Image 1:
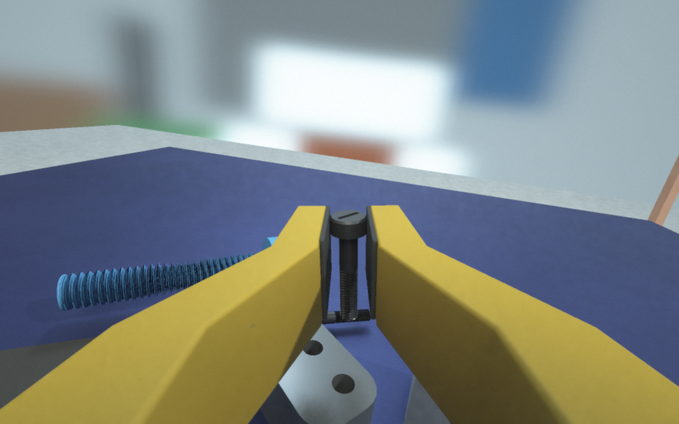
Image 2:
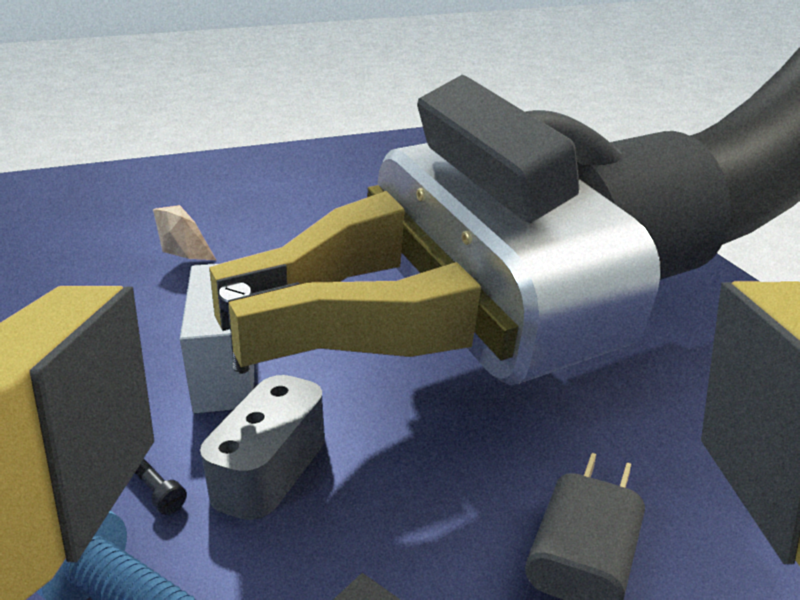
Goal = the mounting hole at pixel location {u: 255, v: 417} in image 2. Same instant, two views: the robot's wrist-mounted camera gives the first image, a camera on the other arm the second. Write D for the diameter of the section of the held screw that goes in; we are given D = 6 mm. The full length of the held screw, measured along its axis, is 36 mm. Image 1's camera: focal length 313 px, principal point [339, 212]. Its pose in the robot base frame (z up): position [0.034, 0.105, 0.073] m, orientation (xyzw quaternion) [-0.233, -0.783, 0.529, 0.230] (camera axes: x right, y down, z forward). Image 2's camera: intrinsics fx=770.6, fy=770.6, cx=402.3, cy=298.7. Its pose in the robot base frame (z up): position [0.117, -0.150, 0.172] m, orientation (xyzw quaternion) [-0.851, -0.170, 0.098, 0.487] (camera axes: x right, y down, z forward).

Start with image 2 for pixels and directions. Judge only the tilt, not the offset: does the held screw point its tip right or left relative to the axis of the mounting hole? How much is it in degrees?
2 deg left

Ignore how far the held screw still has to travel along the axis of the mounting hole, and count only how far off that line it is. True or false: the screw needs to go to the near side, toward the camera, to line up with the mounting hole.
True

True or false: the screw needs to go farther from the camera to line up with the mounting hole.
False

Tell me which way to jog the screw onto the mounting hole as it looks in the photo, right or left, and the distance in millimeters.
Right, 2.6 millimeters

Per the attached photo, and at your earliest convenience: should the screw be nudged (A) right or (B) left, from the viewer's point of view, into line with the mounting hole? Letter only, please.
A

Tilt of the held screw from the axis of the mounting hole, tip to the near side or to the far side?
far side
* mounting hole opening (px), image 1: [312, 347]
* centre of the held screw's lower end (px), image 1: [348, 315]
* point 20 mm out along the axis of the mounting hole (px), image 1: [317, 299]
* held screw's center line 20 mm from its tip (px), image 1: [348, 262]
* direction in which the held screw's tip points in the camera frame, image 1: [0.02, 0.94, 0.34]
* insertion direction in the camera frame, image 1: [-0.11, 0.94, 0.34]
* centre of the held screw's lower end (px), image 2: [241, 368]
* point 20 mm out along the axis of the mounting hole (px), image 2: [249, 373]
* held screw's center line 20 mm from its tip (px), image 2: [238, 327]
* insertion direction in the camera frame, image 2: [0.00, 0.86, 0.51]
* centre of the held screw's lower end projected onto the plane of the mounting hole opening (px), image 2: [246, 401]
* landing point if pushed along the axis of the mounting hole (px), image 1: [343, 351]

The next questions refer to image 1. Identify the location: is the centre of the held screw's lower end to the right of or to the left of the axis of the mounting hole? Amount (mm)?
10.9 mm right

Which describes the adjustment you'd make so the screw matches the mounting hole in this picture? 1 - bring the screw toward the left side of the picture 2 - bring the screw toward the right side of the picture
1
